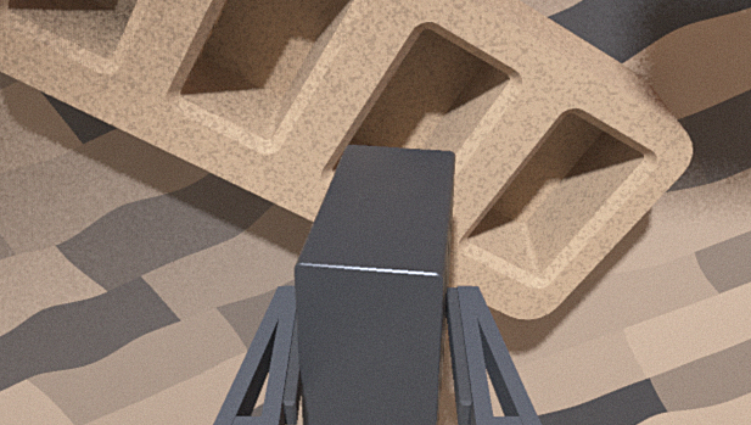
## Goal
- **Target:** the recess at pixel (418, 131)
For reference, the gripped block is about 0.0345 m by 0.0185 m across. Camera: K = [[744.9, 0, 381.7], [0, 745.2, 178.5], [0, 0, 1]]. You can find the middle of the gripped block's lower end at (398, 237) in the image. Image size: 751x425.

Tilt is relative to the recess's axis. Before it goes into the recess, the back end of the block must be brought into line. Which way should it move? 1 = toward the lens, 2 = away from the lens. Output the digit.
2

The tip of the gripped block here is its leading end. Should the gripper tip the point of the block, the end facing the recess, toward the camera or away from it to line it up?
Toward the camera

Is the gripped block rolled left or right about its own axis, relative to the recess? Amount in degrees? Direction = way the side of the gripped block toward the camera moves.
Left, 30.9°

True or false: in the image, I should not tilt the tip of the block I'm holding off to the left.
False

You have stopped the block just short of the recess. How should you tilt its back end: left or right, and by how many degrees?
Right, 7.0°

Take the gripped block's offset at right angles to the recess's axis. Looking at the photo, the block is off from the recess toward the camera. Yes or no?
No

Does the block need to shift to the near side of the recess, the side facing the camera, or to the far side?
near
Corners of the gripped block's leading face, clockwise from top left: (344, 144), (456, 150), (446, 321), (347, 312)
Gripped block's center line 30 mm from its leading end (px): (374, 346)
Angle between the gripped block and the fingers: 8.8°
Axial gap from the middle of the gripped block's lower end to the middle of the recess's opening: 18.5 mm
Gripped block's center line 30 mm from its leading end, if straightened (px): (402, 361)
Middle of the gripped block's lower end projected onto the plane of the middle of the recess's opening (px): (396, 182)
